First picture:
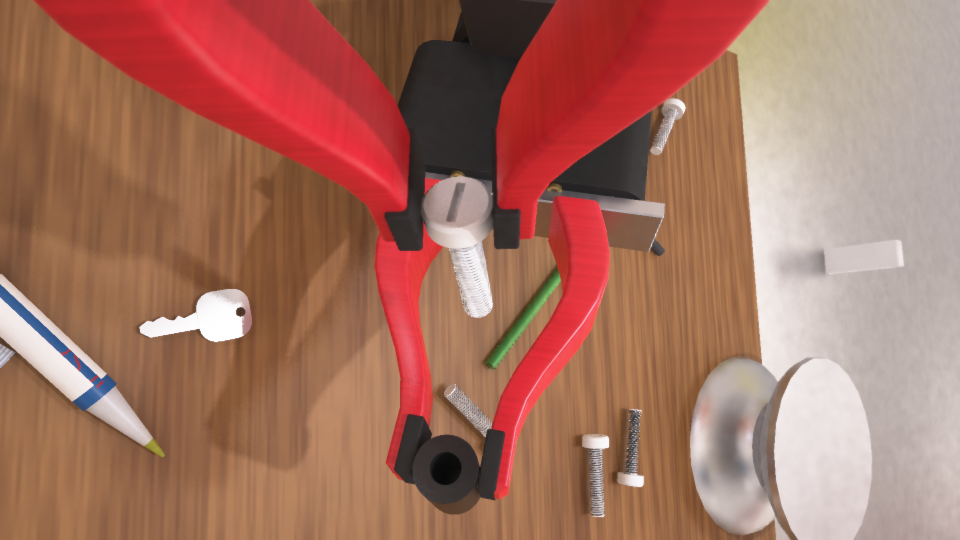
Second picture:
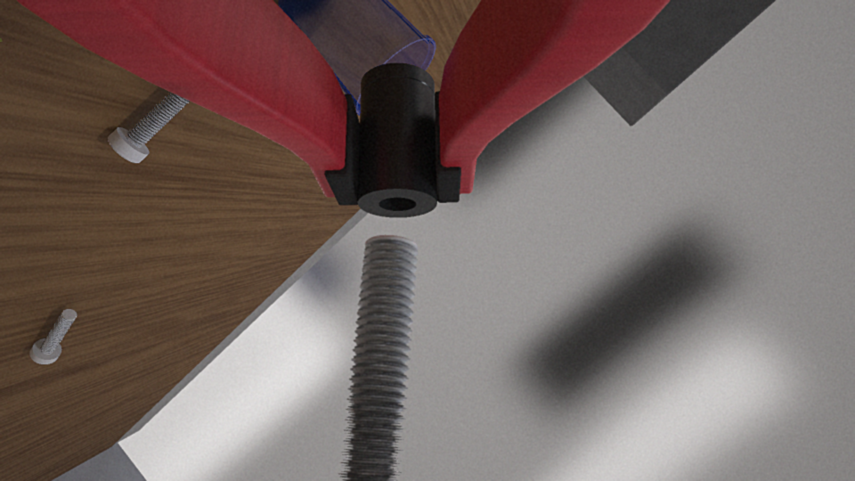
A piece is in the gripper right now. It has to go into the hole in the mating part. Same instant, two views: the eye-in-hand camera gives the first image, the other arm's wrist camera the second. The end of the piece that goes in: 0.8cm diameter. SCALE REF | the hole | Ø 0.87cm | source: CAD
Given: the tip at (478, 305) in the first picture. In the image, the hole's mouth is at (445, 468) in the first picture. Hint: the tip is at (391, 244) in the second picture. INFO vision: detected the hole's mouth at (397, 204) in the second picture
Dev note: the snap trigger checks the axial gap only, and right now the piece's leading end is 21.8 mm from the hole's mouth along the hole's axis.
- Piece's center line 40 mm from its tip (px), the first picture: (458, 214)
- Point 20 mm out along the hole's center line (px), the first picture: (437, 455)
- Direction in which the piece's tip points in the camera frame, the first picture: [0.10, 0.54, 0.84]
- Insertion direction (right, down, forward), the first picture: [0.04, 0.45, 0.89]
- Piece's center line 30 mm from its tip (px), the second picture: (370, 467)
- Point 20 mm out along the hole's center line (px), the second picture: (397, 289)
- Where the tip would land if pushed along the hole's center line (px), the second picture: (392, 112)
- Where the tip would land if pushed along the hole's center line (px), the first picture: (481, 334)
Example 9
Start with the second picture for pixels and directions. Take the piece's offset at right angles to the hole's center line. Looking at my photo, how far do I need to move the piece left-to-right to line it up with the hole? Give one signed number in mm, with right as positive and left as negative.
+1.0 mm
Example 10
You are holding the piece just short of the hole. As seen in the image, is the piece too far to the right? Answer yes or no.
No
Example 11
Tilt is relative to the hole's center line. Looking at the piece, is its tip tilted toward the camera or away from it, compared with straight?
away
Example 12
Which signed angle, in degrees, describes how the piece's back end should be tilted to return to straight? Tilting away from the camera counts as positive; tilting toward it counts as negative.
+4°
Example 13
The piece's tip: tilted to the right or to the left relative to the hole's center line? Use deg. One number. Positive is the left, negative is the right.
-5
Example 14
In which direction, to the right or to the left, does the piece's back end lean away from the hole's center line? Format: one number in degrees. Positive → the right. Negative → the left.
-5
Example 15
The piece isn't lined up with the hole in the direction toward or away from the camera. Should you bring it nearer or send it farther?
Farther
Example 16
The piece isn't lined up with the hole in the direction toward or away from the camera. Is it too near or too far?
Too near
